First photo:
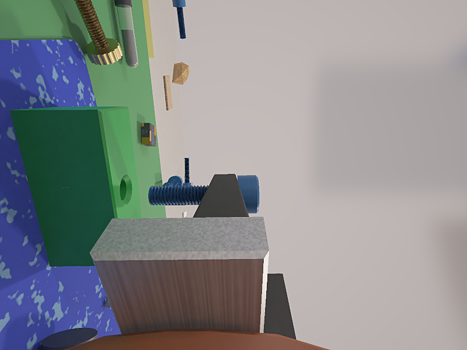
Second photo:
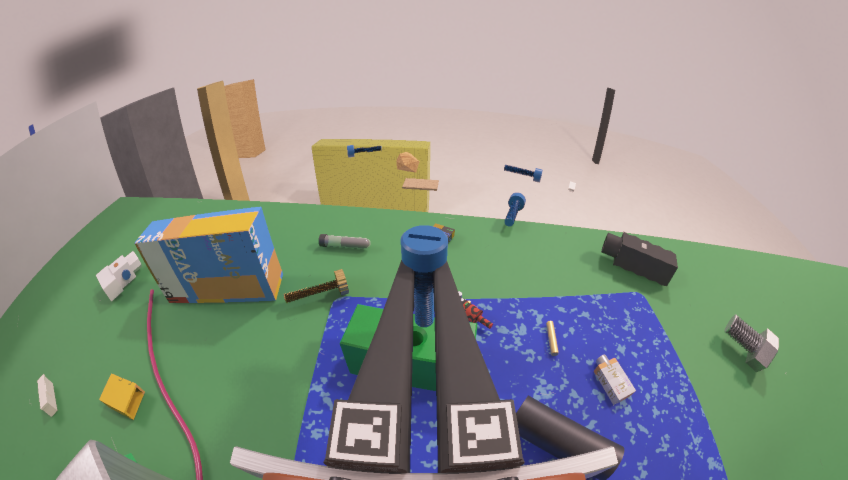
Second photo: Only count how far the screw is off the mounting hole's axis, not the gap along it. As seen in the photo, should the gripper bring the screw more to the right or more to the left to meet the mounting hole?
It should bring it more to the left.
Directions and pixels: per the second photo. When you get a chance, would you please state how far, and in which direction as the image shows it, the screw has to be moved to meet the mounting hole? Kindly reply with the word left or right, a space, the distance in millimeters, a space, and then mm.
left 5 mm
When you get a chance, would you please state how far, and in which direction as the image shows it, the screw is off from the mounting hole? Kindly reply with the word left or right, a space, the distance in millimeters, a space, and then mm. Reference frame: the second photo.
right 5 mm
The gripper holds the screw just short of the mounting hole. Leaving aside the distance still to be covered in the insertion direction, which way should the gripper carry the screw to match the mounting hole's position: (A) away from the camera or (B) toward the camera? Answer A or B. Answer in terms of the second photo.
B
